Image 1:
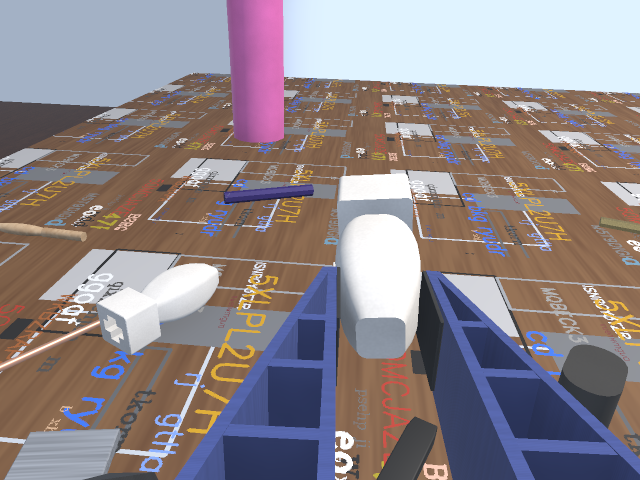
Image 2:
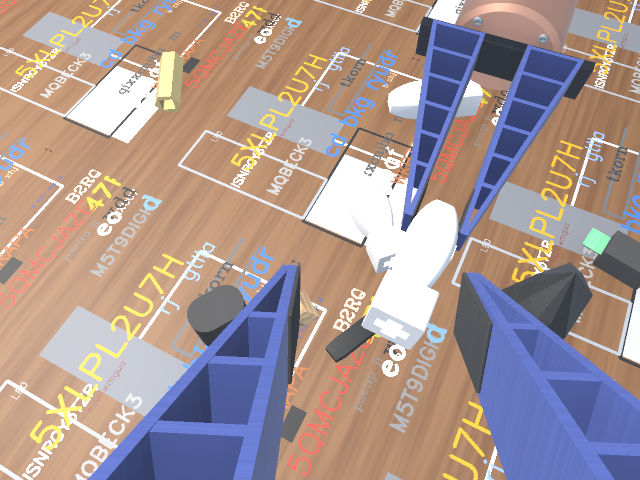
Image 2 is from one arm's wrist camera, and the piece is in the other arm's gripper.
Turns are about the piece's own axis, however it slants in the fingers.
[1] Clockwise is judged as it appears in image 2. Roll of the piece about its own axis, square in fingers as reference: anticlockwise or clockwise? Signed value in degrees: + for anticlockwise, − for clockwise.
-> -5.9

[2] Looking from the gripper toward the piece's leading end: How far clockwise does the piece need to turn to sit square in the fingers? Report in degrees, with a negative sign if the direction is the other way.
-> 5.9

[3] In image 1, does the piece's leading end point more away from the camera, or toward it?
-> Away

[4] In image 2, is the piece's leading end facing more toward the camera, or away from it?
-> Toward
